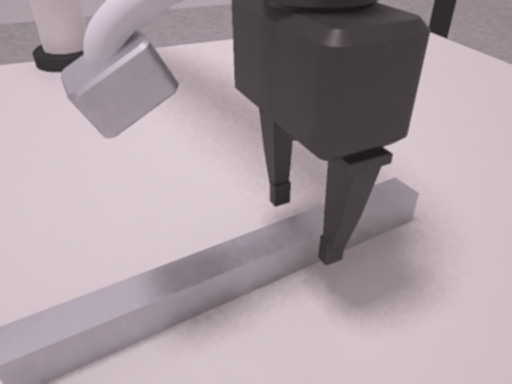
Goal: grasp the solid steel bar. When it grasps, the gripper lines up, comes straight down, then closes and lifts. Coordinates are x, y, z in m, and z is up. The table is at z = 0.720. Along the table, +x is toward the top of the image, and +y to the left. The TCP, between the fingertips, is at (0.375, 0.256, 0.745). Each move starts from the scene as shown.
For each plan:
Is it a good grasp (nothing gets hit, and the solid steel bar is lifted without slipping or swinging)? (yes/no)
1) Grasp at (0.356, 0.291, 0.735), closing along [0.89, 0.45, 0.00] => yes
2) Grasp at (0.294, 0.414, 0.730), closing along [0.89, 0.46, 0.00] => no
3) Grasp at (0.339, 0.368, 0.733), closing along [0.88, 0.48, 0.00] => no
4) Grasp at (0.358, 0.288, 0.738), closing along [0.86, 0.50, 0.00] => yes
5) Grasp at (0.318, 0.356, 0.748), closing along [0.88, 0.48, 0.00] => no
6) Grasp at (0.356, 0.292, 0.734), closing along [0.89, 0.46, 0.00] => yes
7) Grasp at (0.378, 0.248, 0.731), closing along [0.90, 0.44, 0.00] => no
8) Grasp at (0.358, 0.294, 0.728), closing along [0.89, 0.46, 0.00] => yes
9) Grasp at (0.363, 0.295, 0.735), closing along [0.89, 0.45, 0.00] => yes
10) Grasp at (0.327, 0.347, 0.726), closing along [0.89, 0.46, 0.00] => no
